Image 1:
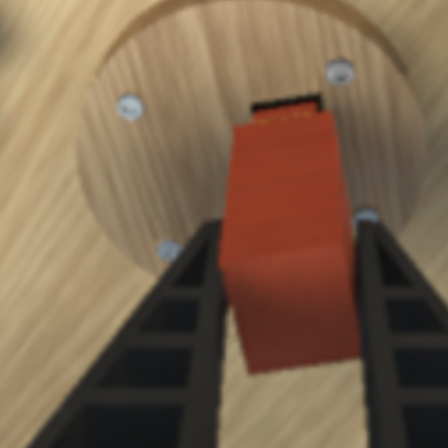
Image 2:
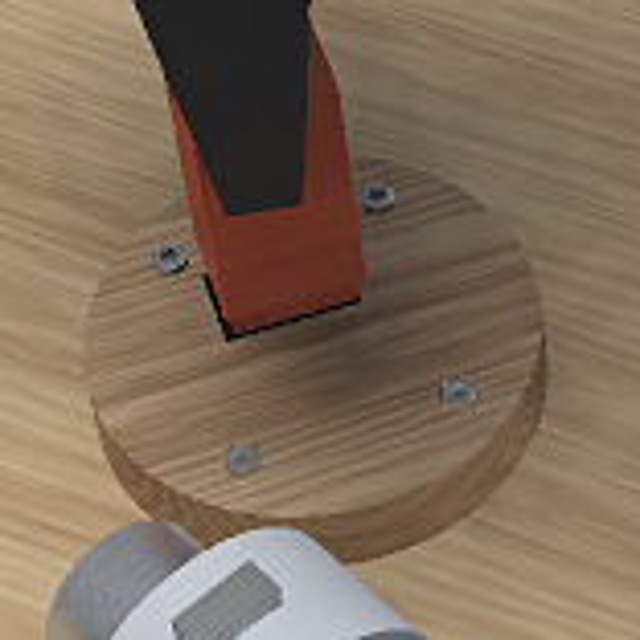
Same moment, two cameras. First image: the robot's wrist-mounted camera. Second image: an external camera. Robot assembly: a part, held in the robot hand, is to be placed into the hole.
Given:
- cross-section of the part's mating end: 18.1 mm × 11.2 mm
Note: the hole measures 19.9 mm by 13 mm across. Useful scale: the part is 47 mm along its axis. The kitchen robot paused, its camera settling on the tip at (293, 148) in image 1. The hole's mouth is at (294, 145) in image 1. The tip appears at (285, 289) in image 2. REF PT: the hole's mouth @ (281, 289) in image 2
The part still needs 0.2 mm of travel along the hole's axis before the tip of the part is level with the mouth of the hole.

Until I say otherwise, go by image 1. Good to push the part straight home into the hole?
Yes. It's lined up and straight, so guide it straight in.

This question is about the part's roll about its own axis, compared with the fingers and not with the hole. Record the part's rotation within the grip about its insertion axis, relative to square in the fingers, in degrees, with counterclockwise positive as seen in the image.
+10.2°

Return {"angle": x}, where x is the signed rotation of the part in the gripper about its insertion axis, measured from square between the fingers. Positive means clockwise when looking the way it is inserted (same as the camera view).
{"angle": -10.2}
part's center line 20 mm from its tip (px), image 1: (293, 207)
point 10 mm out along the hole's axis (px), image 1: (294, 173)
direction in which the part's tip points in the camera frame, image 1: [0.00, -0.42, 0.91]
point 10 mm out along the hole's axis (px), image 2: (273, 243)
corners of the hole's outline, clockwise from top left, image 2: (201, 275), (335, 236), (362, 302), (226, 342)
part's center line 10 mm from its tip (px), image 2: (277, 243)
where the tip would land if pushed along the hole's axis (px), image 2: (285, 290)
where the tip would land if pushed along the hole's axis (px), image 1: (293, 148)
